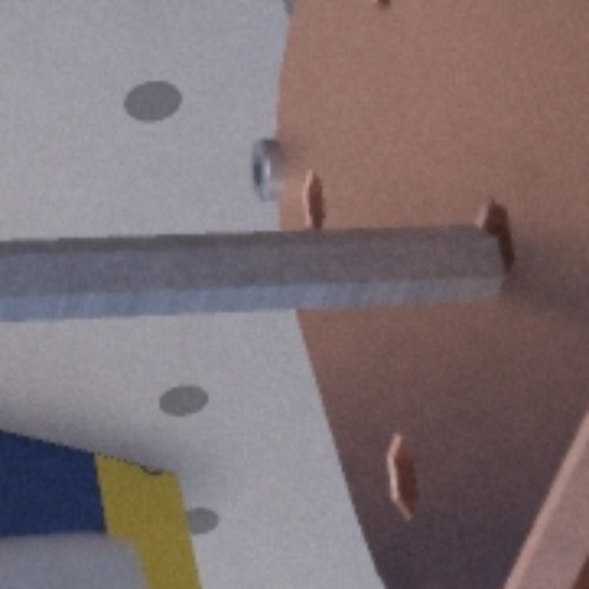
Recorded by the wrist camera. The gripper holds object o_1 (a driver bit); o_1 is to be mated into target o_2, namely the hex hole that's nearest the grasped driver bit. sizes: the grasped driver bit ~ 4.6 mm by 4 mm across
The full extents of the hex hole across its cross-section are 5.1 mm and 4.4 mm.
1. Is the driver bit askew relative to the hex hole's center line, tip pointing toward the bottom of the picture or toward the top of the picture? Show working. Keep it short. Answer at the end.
Tip at (489, 262)
30 mm back along its center line: (27, 279)
If it were straight, that would be at (14, 259)
The difference has a component of 19.4 px toward the bottom of the picture
At about 17.57 px/mm, that's 19.4 / 17.57 = 1.1 mm
Its back end leans asin(1.1 / 30) = 2° that way, so its tip points toward the top of the picture
=> up
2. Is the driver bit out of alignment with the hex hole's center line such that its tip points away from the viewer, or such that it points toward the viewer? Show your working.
If it were straight, the driver bit would be seen about 67° from end-on
It's seen about 60° from end-on
Its back end leans 67 - 60 = 7° toward the viewer, so its tip points away from the viewer
=> away
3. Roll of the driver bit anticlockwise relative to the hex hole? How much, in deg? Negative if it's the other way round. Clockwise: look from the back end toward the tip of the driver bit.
0
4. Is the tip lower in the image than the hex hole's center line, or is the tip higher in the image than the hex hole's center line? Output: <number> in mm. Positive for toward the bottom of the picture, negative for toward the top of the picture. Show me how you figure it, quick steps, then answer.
Tip at (489, 262), hex hole at (494, 240)
Gap along the axis ≈ 0.4 mm
Pushed straight in, it lands at (495, 262)
Its miss has a component of 21.6 px toward the bottom of the picture
Scale that way ≈ 16.91 px/mm
Offset = 21.6 / 16.91 = 1.3 mm
=> 1.3
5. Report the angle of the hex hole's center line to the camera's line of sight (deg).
66 deg
